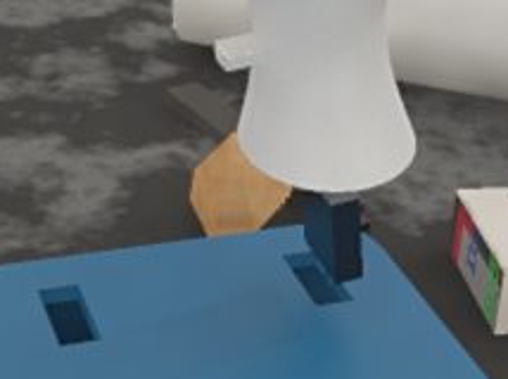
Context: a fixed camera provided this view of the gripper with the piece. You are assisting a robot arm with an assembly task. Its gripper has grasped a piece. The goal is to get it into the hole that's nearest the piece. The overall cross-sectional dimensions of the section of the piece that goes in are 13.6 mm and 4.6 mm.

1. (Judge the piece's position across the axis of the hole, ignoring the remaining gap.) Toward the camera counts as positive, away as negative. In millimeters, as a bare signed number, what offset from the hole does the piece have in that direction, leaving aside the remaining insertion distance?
5
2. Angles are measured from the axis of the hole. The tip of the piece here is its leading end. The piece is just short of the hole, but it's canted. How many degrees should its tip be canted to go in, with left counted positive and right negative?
+8°
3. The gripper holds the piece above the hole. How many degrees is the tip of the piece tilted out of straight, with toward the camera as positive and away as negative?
-3°
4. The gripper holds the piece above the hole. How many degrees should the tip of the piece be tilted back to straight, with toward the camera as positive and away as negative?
+3°
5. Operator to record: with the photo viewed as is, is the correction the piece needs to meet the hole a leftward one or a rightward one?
Leftward
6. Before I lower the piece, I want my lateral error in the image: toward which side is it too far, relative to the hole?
The right.
